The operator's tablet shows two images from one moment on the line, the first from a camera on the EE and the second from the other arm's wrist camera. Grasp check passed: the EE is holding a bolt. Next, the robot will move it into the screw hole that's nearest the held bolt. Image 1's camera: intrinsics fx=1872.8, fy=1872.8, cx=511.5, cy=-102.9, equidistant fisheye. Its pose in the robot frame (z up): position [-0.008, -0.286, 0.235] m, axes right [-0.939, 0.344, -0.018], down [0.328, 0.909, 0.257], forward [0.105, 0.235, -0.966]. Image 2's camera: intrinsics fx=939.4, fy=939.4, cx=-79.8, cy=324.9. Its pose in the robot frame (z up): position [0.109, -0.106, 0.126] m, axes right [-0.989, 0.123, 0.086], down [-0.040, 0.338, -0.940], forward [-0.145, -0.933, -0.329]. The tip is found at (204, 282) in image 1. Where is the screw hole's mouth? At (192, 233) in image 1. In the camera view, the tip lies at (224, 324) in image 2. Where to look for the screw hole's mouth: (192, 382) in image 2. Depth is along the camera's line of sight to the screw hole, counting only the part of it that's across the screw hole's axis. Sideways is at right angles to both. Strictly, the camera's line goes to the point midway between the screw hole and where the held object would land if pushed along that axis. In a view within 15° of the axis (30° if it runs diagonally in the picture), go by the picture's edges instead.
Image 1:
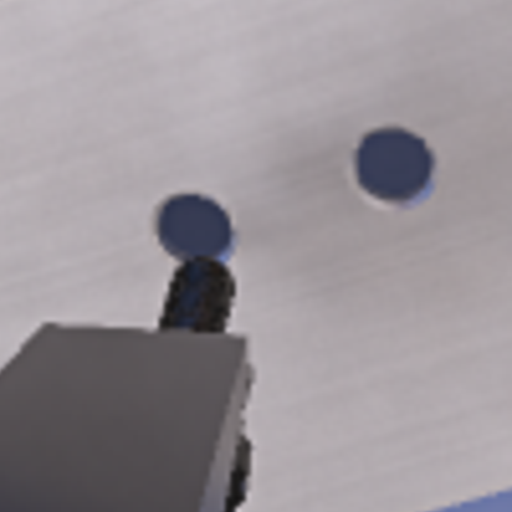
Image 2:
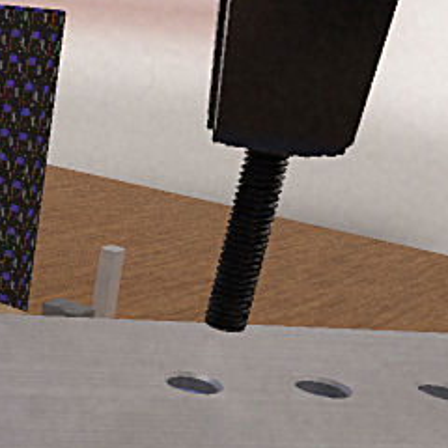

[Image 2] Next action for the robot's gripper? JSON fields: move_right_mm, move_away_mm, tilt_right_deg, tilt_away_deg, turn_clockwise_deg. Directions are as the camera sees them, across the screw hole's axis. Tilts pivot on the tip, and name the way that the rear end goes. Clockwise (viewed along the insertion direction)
{"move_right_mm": -2.7, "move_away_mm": 0.1, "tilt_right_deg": -2, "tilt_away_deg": 3, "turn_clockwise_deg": 0}
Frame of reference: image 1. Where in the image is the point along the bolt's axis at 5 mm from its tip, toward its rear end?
(196, 311)
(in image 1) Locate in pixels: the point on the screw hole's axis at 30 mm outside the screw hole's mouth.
(128, 389)
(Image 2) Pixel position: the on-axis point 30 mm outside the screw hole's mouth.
(232, 179)
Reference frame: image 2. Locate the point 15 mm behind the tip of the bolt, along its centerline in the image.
(249, 223)
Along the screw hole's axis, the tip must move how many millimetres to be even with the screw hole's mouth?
9.5 mm
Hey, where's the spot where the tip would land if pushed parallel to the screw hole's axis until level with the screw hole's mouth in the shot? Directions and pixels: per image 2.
(211, 386)
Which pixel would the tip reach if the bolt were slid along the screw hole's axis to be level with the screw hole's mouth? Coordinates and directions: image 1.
(220, 238)
